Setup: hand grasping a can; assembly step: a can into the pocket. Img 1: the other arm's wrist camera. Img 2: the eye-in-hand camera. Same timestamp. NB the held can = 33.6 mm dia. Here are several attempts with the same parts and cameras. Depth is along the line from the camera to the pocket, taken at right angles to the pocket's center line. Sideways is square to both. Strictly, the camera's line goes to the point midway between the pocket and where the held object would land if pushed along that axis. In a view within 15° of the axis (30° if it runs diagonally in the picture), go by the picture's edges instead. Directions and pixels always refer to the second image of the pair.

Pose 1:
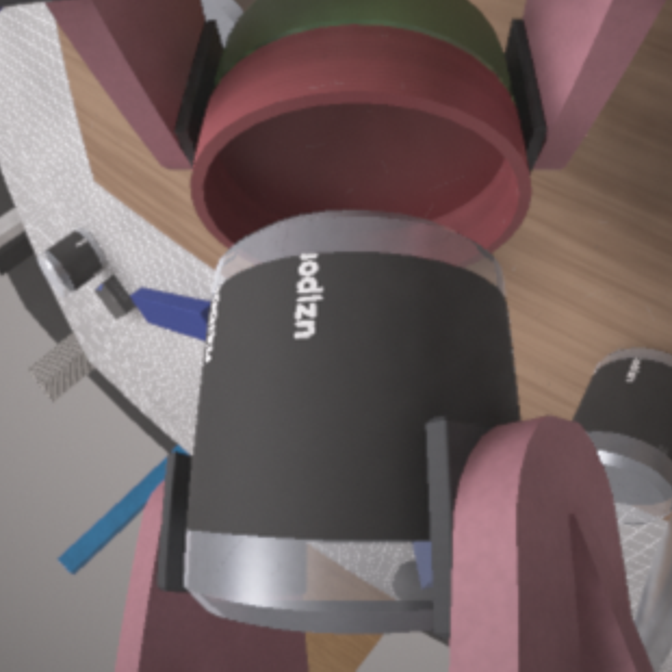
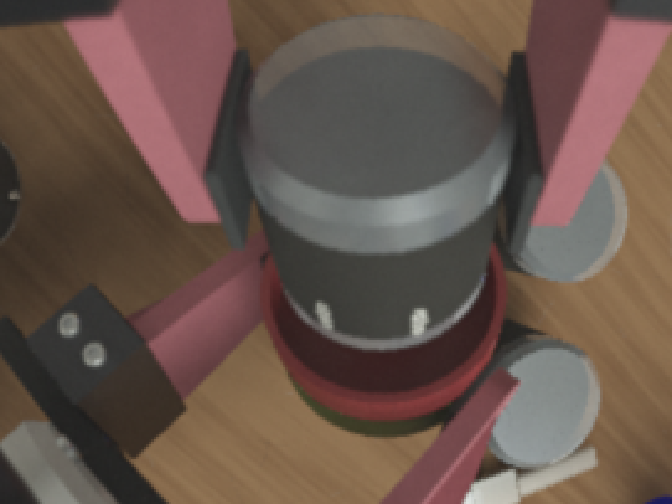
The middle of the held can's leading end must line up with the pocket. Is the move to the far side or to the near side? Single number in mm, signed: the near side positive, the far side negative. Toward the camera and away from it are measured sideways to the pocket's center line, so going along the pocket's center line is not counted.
0
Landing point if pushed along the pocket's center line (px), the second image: [383, 284]

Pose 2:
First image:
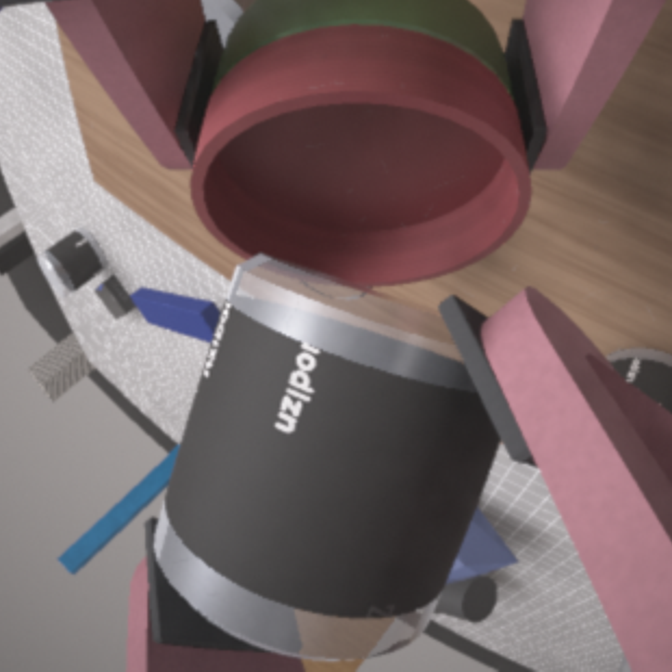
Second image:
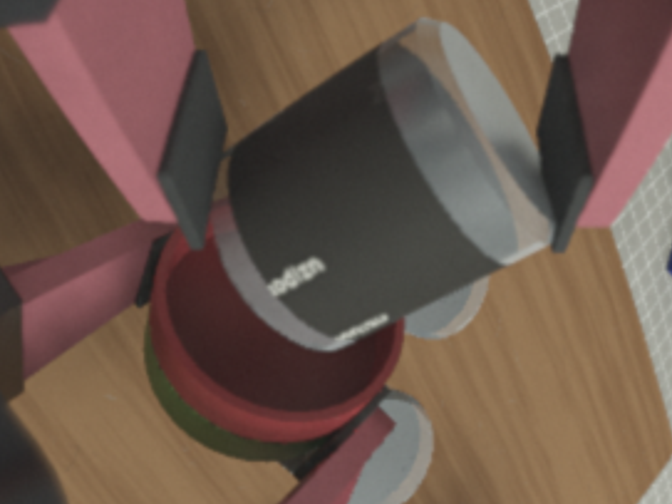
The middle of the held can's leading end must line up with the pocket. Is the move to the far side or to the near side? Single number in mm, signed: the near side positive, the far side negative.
-1
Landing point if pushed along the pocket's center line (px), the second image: [260, 291]

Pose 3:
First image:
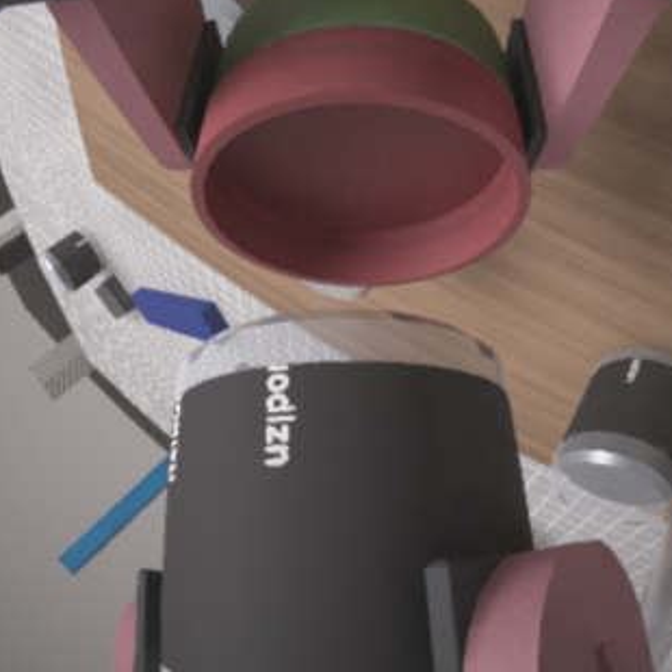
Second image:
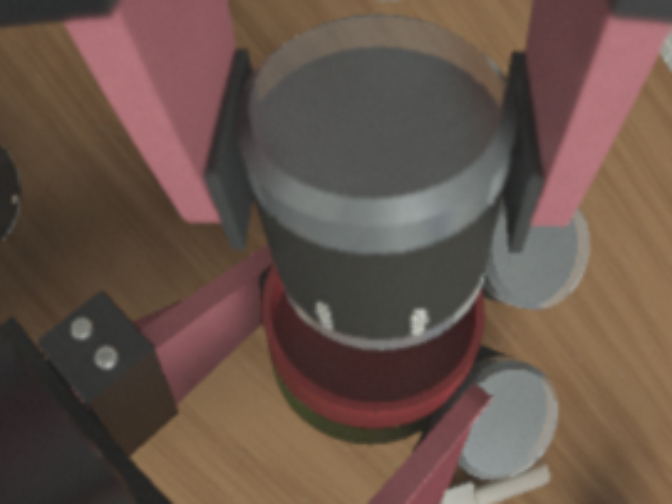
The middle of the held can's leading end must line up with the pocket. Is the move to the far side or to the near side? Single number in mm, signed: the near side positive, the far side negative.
-3
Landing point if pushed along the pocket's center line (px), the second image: [373, 317]

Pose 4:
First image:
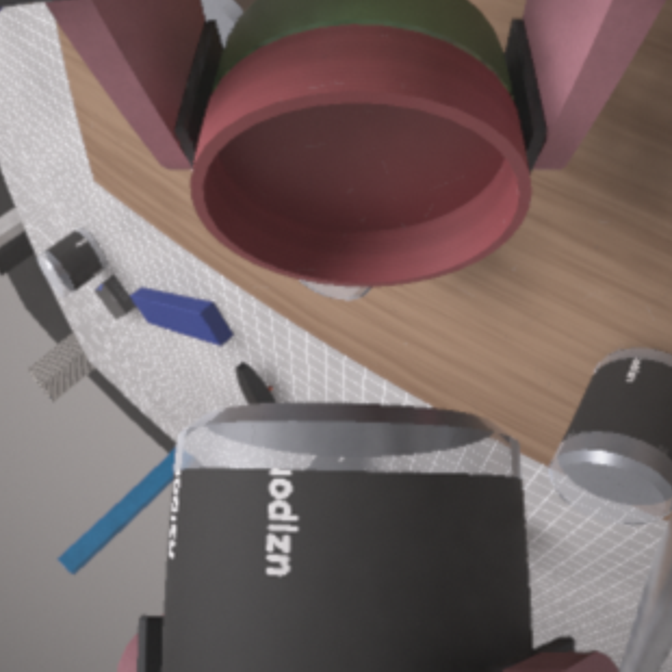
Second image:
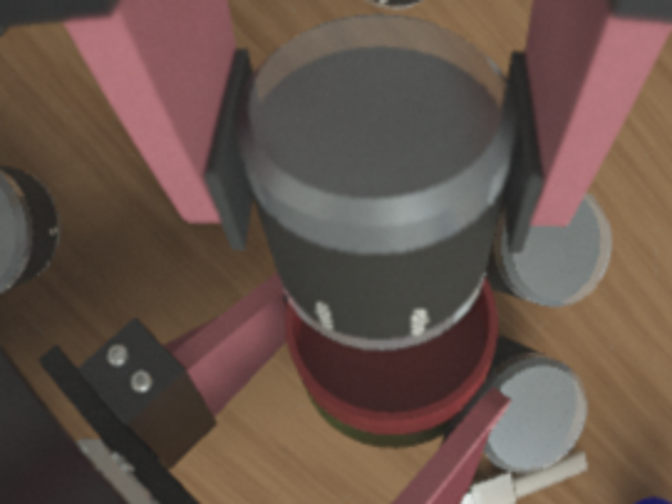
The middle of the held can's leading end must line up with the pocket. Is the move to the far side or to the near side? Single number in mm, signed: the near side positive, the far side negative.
-2
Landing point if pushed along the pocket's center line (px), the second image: [386, 328]

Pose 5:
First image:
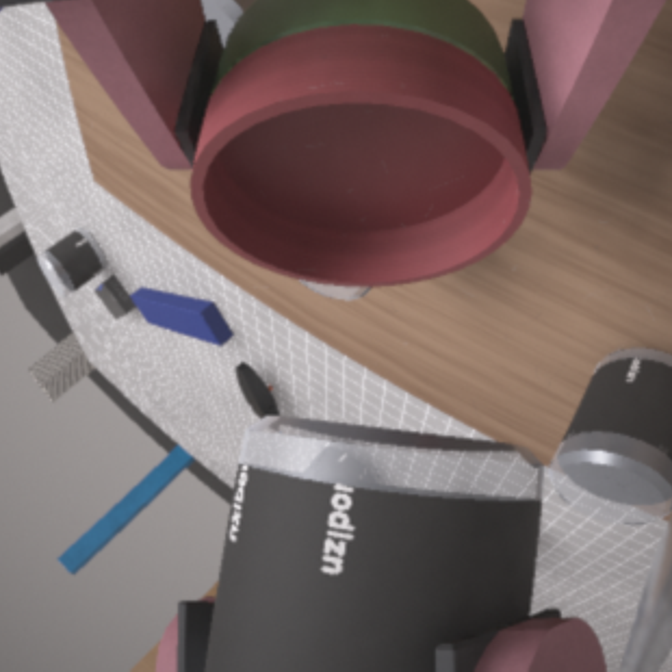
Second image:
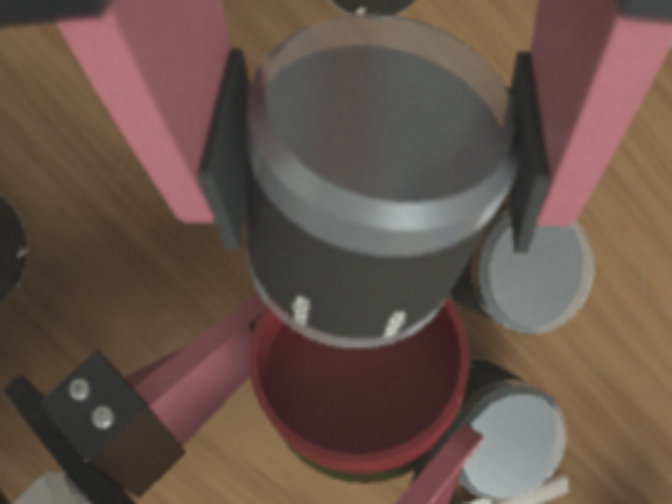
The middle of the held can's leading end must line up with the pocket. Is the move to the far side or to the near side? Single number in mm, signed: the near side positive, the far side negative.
6
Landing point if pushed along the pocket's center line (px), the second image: [359, 323]

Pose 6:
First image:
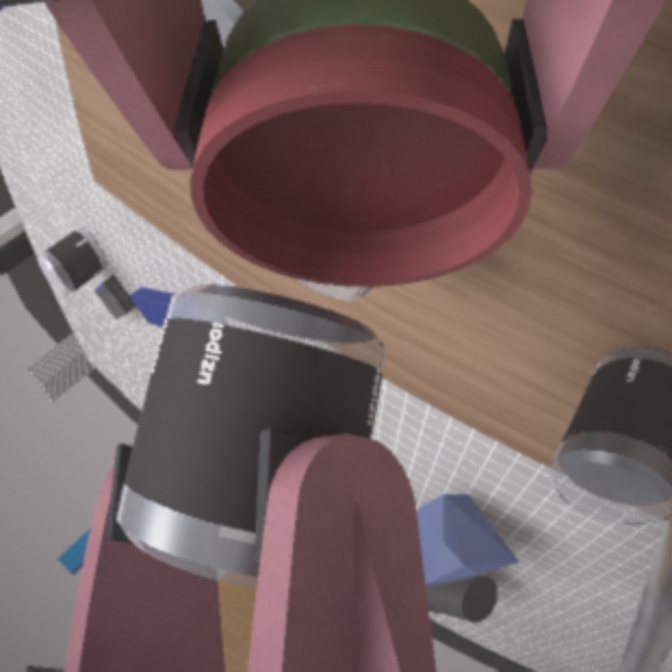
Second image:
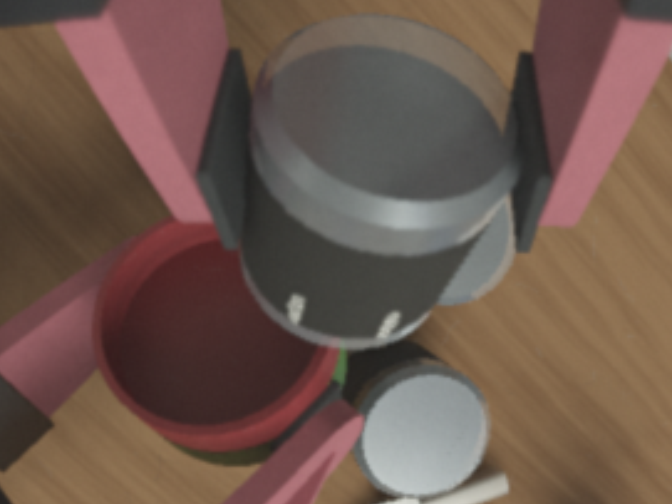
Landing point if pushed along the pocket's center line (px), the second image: [345, 273]
